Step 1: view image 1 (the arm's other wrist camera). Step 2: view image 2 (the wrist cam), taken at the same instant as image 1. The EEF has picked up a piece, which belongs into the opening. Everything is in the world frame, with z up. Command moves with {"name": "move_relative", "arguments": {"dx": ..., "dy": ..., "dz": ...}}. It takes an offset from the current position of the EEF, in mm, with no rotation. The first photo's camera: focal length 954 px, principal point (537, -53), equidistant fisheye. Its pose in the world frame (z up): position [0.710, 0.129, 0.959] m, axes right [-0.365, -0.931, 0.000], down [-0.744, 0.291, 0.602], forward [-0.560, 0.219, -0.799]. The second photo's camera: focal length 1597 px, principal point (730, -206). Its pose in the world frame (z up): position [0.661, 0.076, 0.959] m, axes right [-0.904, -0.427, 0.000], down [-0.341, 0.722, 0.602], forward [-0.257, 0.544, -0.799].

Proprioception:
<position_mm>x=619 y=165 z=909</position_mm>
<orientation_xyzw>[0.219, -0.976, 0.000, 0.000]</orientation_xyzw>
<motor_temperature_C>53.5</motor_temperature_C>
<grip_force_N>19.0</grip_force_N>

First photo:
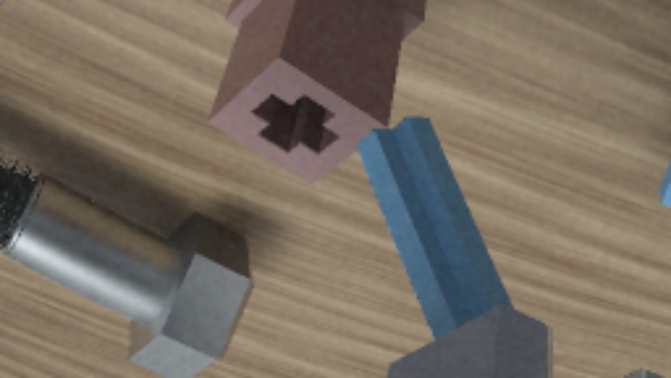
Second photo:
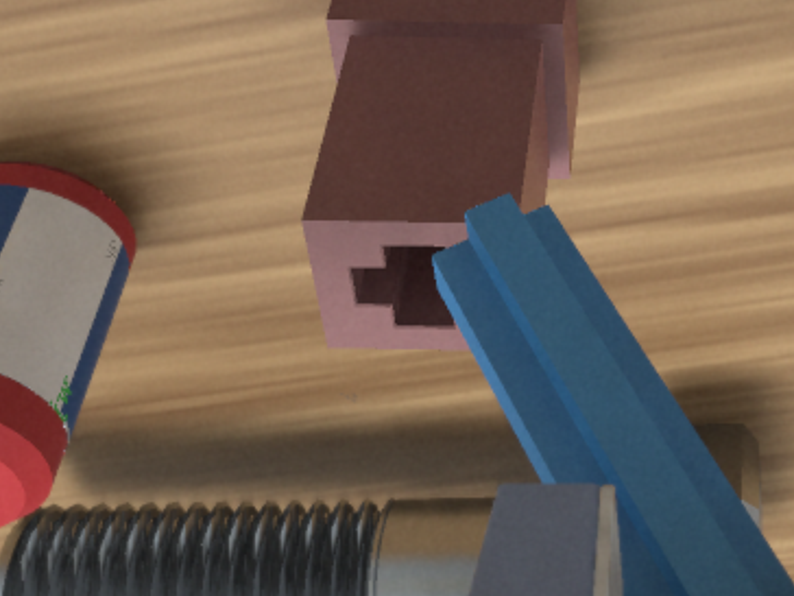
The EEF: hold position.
{"name": "move_relative", "arguments": {"dx": 0, "dy": 0, "dz": 0}}
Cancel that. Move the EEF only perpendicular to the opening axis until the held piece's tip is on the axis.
{"name": "move_relative", "arguments": {"dx": 2, "dy": 15, "dz": 0}}
